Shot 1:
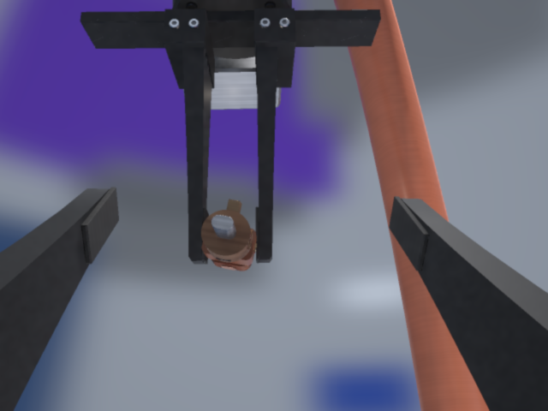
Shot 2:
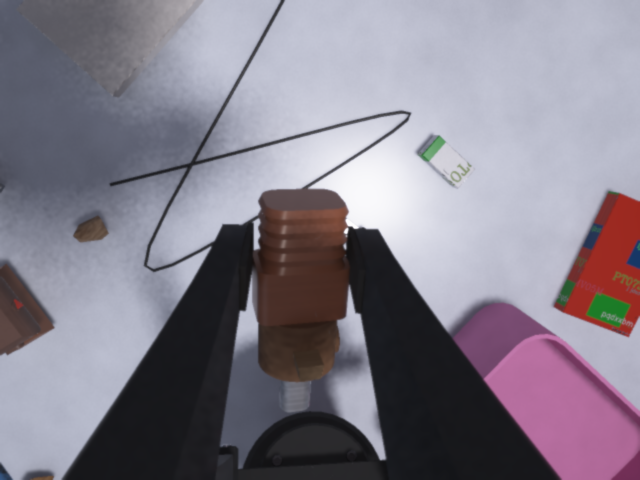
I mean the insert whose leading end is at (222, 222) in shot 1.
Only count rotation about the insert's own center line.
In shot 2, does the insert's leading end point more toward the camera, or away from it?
away

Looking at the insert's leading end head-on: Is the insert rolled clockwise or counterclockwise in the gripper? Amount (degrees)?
clockwise, 11°
